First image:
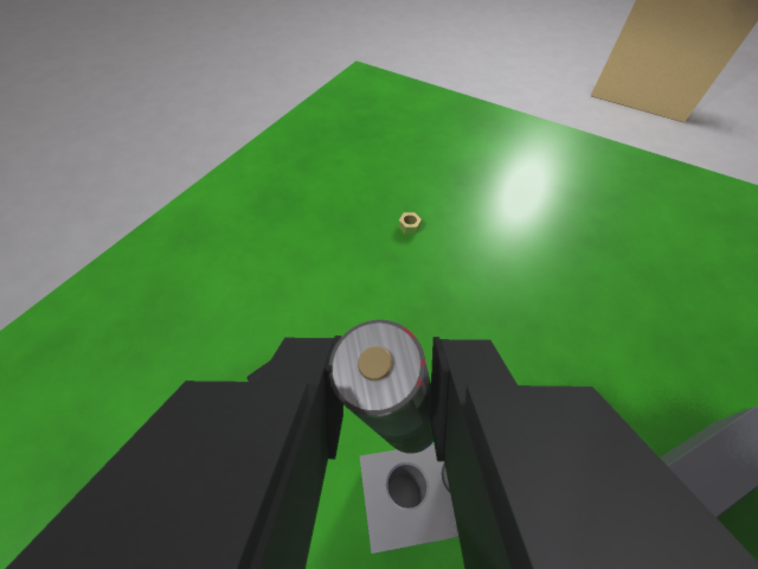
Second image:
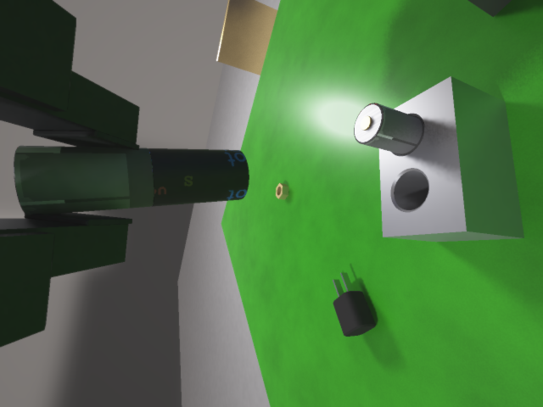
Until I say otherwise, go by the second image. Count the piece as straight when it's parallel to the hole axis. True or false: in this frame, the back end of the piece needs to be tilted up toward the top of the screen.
True

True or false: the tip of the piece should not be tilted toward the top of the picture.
True

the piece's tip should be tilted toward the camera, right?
yes

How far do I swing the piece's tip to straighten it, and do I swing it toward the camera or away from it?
8°, toward the camera

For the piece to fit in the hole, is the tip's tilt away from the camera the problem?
Yes

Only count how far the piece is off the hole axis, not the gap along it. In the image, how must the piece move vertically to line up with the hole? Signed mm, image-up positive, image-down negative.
+7.0 mm

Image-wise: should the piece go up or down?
Up

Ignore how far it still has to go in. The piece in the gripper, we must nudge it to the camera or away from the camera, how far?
To the camera, 7.3 mm.

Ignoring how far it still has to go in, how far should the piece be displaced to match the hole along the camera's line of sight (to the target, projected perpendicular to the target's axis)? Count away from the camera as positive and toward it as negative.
-7.3 mm
